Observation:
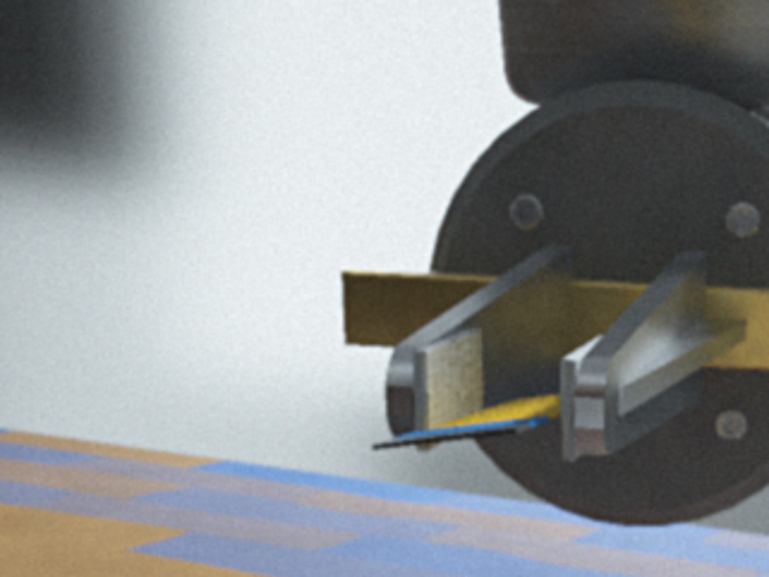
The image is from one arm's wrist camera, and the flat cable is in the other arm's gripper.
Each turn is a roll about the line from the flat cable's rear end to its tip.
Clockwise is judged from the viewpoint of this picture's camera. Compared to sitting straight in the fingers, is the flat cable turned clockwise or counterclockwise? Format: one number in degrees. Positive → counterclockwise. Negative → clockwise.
10
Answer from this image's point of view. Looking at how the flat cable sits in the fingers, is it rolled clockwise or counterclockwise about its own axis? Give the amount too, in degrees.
10 deg counterclockwise
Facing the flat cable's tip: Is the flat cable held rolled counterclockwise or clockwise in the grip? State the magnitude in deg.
10 deg counterclockwise
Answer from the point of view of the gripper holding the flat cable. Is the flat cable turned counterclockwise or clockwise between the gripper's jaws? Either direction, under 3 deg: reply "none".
clockwise
